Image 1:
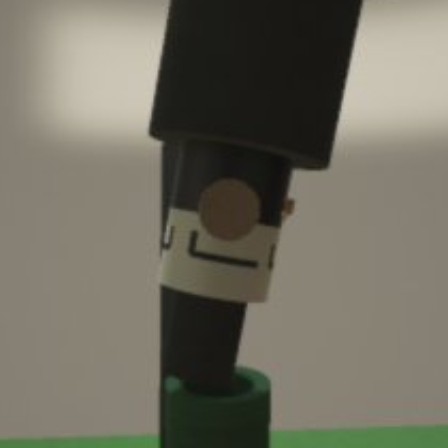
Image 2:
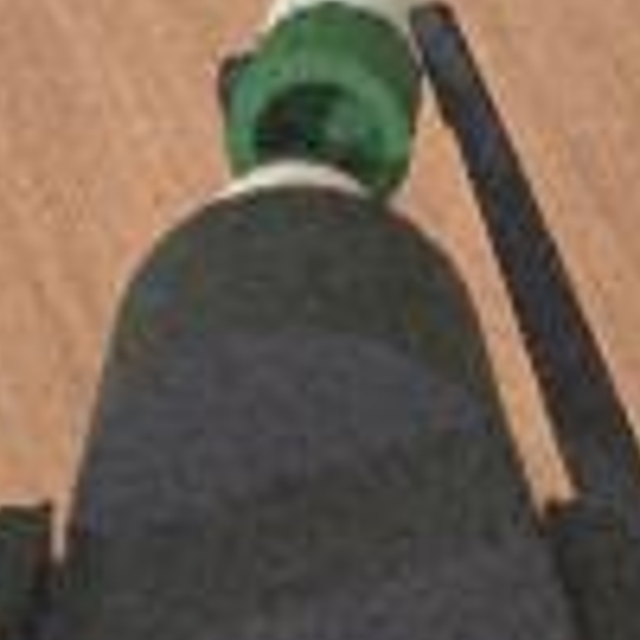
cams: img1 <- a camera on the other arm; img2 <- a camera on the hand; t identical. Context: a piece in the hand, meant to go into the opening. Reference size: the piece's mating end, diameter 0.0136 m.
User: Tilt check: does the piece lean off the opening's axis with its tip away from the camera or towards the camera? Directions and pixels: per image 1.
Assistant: Towards

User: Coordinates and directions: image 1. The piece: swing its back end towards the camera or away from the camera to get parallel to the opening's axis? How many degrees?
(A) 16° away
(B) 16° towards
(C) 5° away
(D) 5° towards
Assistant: D
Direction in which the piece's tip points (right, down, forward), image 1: [-0.18, 0.98, 0.11]
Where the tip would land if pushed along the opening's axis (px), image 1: (196,392)
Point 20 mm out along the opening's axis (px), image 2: (292,229)
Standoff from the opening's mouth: 4 mm
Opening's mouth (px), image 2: (317,143)
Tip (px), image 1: (196,374)
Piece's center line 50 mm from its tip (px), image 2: (297,408)
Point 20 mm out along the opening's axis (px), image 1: (218,282)

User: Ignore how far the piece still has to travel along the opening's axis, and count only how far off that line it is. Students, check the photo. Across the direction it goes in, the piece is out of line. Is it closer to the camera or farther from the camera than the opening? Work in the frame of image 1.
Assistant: Closer

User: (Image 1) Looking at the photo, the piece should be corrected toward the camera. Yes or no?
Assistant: No

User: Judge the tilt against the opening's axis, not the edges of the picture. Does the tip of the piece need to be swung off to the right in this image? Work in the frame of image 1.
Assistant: Yes.
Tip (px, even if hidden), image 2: (294,209)
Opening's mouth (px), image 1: (218,382)
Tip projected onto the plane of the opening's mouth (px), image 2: (299,194)

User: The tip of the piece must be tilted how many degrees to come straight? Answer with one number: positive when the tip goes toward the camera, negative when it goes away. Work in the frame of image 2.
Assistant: +11°
